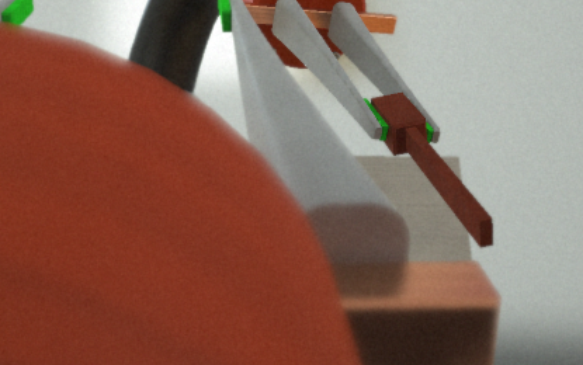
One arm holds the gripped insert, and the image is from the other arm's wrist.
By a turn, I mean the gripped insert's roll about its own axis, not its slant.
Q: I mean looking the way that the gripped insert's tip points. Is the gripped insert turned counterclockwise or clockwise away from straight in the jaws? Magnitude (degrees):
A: 16° clockwise
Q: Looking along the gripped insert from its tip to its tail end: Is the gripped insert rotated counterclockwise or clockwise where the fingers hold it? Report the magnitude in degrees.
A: 16° counterclockwise
